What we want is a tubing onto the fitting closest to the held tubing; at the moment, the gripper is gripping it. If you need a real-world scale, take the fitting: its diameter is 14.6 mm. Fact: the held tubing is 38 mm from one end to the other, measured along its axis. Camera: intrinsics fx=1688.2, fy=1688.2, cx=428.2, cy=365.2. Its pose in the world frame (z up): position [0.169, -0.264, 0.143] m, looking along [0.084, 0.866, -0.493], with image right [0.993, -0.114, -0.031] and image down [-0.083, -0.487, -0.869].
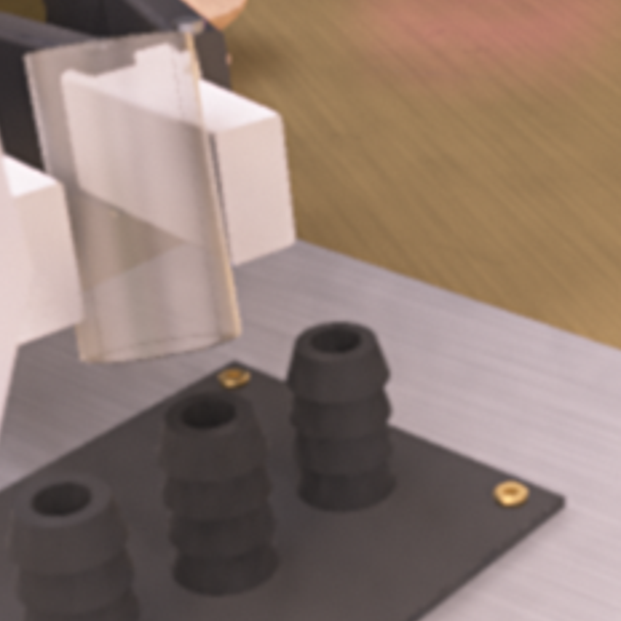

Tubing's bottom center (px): [162, 348]
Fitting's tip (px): [209, 414]
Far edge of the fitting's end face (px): [205, 392]
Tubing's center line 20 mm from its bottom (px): [134, 189]
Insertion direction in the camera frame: [0.03, 0.87, 0.49]
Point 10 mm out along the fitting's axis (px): [201, 345]
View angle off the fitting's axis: 59.4°
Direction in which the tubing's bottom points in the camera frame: [0.15, 0.98, 0.15]
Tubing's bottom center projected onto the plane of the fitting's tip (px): [169, 407]
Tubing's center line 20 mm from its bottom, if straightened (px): [143, 201]
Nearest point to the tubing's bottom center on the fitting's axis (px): [202, 354]
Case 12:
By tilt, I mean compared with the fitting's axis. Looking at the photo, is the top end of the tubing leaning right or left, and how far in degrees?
Left, 3.1°
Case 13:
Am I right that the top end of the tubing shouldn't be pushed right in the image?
No
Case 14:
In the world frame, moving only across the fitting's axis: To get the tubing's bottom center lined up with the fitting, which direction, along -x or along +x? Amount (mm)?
5.0 mm +x
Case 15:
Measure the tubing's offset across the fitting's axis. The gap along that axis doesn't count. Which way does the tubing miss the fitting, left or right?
left
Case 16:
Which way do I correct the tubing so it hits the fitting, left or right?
right
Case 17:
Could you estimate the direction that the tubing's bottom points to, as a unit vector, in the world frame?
[0.08, -0.36, -0.93]
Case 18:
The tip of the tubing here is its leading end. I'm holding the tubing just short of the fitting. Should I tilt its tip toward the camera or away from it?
Away from the camera.
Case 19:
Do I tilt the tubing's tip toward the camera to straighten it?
No.
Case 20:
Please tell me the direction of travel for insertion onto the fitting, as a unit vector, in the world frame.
[0.00, 0.00, -1.00]
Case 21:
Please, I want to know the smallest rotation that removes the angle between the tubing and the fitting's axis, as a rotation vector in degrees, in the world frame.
[21, 5, 0]
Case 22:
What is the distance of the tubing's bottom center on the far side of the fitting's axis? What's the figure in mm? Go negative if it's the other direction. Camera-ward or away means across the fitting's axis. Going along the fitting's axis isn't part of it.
+3.0
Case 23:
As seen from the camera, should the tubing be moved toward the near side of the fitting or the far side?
near
